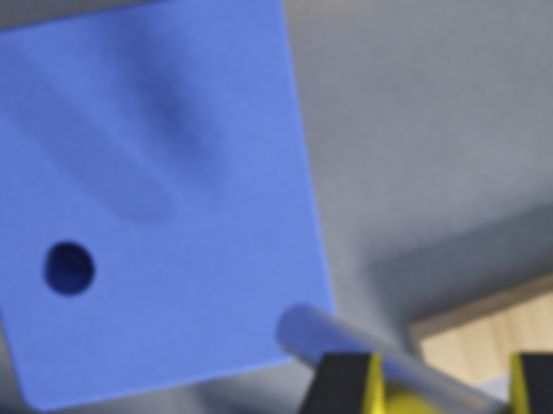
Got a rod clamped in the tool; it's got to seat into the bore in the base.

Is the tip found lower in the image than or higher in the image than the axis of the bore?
Lower
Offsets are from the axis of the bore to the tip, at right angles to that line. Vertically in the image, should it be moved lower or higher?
Higher
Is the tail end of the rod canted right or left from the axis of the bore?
Right
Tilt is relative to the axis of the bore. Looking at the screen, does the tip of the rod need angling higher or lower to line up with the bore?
Lower
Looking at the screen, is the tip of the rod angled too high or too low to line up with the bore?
Too high
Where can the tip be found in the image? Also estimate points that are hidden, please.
(298, 328)
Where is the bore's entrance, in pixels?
(68, 268)
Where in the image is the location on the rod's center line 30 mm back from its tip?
(399, 387)
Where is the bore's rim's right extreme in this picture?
(95, 268)
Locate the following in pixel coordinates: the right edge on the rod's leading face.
(318, 325)
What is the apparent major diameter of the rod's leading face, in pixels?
46 px
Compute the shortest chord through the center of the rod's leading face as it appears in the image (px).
39 px
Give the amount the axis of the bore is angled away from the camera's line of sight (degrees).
15°
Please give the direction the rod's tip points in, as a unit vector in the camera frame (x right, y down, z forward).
[-0.58, -0.13, 0.81]
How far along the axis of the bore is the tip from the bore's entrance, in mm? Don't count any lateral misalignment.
Unclear from nearly end-on: about 9 to 25 mm. A look from the side would help.
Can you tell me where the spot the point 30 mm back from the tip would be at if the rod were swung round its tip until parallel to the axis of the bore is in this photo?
(328, 390)
